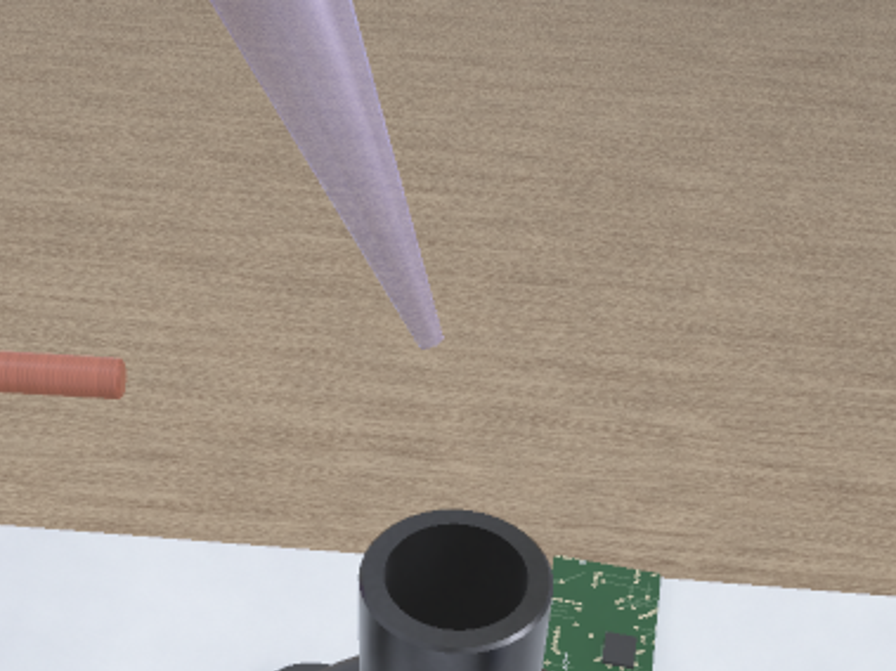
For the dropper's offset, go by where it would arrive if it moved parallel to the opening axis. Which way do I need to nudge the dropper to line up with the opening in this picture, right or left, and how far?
Right, 3.4 mm
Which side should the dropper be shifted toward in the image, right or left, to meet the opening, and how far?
Right, 3.4 mm
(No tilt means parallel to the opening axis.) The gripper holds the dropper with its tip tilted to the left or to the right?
The tip is tilted to the right.
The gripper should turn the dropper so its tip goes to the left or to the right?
So the tip goes to the left.
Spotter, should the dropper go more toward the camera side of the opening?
Yes
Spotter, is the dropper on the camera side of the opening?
No
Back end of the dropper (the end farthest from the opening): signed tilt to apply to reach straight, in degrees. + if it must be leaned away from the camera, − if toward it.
-17°
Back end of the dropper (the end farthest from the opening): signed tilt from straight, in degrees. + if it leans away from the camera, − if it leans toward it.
17°
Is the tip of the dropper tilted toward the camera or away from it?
toward
